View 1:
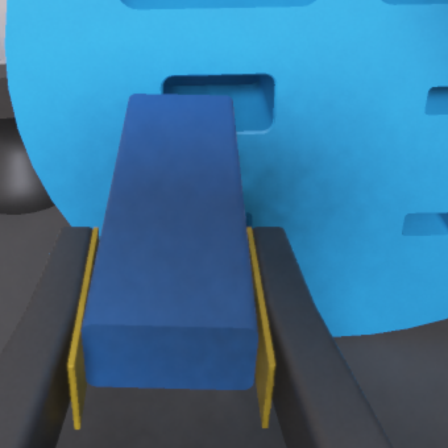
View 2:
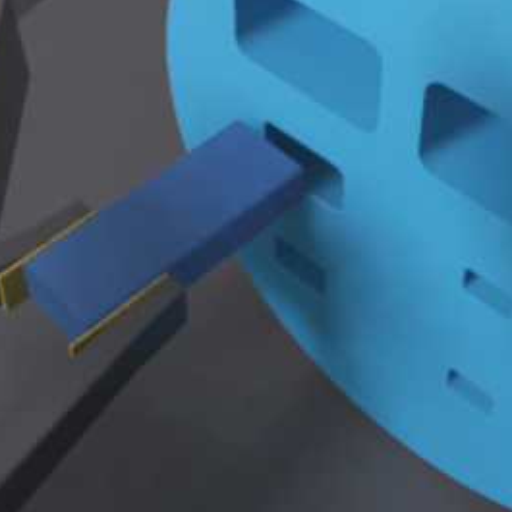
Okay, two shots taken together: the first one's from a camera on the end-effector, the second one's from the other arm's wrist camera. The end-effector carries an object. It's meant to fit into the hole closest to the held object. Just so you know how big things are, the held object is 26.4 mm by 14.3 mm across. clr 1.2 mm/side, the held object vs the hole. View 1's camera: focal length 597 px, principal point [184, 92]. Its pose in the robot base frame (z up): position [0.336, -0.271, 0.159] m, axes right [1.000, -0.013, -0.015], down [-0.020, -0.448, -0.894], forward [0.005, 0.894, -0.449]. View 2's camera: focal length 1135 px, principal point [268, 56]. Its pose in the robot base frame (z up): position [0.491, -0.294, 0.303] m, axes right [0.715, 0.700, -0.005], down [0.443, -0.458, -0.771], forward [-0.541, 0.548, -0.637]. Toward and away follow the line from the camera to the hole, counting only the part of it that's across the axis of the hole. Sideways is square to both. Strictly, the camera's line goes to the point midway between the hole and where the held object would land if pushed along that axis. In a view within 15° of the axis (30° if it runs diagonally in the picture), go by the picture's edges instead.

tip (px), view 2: [269, 159]

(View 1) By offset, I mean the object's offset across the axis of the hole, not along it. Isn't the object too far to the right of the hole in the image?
No

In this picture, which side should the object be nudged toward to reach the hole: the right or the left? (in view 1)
It should be nudged toward the right.
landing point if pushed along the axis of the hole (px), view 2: [274, 155]

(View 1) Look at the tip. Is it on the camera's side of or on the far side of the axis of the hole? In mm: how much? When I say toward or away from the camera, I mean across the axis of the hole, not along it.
1.9 mm to the far side

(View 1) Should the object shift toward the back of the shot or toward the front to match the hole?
Toward the front
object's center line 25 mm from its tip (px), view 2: [200, 209]
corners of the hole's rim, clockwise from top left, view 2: [263, 118], [342, 171], [340, 216], [263, 162]
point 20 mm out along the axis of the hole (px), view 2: [248, 206]
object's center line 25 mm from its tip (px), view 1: [177, 177]
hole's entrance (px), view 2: [301, 167]

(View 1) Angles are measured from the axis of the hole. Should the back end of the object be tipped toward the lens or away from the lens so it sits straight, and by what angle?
Toward the lens, 2°
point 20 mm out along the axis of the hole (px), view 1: [224, 146]
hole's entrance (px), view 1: [218, 105]
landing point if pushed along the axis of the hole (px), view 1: [180, 114]
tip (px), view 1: [180, 118]

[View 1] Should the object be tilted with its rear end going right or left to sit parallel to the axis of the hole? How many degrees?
2° right

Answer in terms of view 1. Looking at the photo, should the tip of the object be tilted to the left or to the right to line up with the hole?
To the left.
